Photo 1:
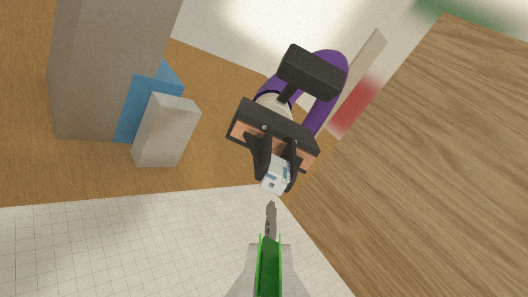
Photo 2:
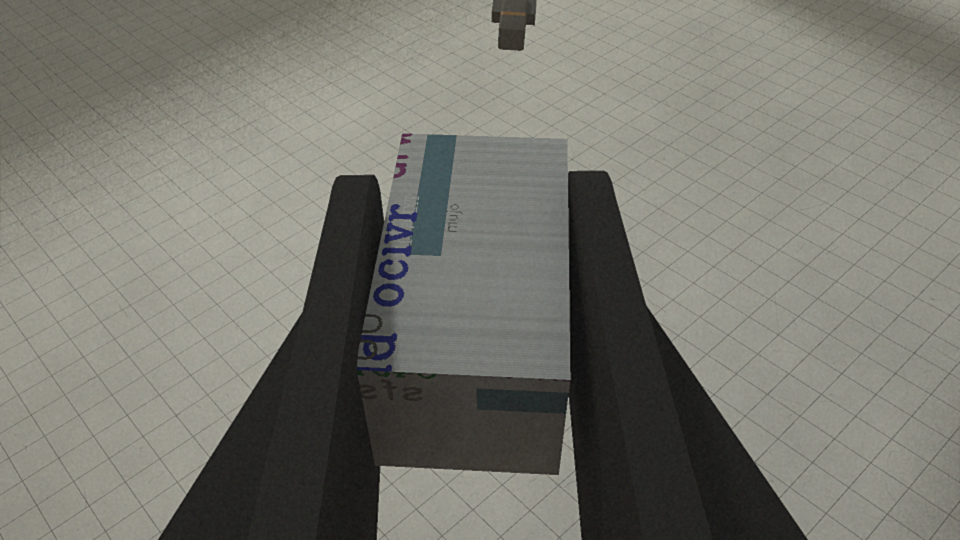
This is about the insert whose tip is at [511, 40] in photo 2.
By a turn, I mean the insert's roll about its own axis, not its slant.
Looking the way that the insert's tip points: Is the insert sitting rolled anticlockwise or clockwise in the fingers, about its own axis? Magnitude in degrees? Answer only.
26° clockwise

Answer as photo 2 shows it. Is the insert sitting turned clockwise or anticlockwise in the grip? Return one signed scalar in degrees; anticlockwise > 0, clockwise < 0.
26

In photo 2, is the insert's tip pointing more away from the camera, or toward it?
toward

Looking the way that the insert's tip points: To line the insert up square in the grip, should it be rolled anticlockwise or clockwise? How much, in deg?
26° anticlockwise

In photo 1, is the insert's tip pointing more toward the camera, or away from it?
away
